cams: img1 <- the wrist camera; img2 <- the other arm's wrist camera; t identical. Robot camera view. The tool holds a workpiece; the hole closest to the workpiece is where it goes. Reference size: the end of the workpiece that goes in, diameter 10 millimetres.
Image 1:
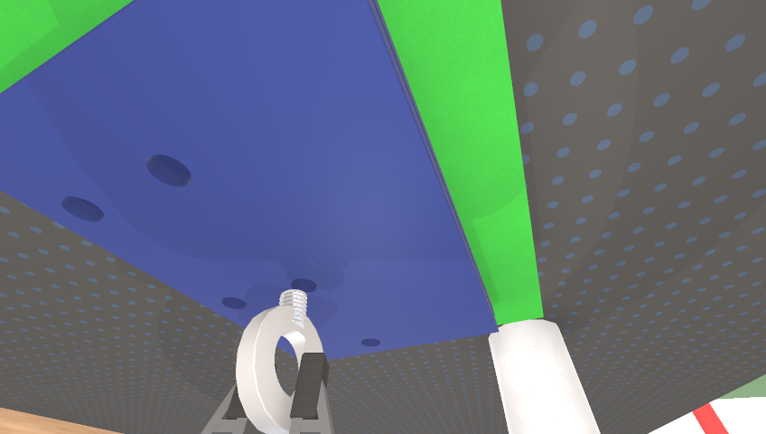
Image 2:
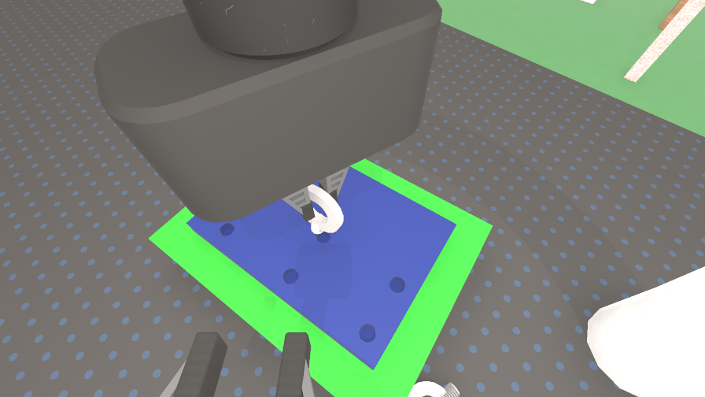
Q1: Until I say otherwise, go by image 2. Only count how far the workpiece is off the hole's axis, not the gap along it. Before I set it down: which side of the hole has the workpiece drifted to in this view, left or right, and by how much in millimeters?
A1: Left, 3 millimeters

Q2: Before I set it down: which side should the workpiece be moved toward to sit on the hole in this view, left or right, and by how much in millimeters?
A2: Right, 3 millimeters

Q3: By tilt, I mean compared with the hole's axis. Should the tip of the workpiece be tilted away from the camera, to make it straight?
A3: Yes

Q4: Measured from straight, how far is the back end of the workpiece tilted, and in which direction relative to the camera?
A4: 2°, away from the camera

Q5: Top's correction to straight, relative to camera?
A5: 2° toward the camera.

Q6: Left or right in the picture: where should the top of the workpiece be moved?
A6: Left

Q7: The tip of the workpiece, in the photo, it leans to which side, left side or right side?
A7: left

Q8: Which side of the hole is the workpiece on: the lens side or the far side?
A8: the far side

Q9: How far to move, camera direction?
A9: 4 mm toward the camera.
